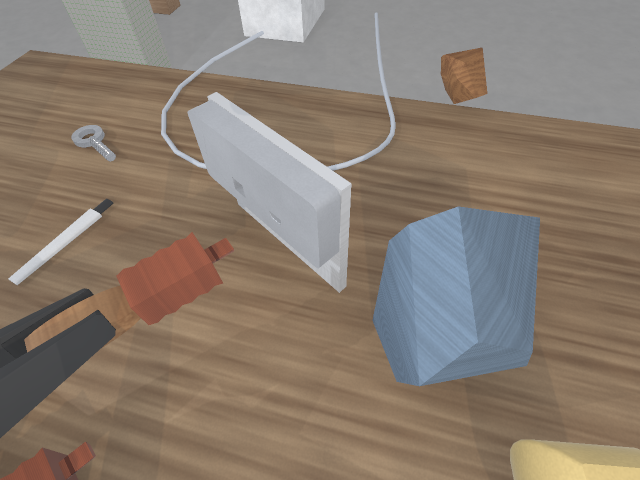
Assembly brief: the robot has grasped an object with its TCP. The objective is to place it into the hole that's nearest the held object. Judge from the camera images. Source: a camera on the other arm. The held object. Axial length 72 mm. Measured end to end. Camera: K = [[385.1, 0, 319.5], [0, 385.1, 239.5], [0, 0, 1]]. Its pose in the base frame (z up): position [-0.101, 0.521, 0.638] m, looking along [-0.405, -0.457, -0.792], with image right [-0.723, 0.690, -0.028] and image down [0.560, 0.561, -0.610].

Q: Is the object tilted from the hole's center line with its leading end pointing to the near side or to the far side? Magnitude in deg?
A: 7 degrees to the near side

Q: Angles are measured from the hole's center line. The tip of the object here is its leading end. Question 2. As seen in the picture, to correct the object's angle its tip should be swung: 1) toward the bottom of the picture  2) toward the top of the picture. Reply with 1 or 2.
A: 2

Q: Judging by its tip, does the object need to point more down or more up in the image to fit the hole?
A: up

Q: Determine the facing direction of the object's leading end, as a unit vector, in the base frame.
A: [-0.99, 0.15, 0.05]

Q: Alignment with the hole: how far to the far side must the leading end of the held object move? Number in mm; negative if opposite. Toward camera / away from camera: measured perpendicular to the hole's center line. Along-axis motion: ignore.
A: -1.4

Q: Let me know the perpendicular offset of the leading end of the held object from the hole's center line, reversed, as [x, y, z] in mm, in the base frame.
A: [0.0, 1.9, 0.3]

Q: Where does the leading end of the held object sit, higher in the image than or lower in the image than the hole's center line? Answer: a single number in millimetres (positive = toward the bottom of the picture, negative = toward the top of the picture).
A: -1.3

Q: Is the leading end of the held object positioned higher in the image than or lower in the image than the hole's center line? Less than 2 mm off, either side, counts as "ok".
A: ok

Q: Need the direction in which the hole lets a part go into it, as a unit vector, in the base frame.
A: [-1.00, 0.00, 0.00]

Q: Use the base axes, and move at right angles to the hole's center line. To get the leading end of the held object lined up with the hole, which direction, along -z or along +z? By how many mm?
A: 0.3 mm +z

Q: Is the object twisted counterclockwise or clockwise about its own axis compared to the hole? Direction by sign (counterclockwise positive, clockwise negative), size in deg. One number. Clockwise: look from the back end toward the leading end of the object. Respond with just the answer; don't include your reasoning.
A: 0

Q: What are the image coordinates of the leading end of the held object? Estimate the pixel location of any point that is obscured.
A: [230, 244]

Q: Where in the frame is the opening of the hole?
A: [275, 218]

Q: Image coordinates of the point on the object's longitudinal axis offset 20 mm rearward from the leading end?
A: [181, 272]

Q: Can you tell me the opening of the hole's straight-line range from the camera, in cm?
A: 15.3 cm

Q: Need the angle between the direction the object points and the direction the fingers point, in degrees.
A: 9

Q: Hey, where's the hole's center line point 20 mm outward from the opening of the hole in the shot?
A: [234, 246]

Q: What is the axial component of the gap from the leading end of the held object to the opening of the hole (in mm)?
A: 20.3

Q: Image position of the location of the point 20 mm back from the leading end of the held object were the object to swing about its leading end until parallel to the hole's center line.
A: [184, 276]

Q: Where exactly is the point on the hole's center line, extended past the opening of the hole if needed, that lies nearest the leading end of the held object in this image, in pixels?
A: [233, 247]
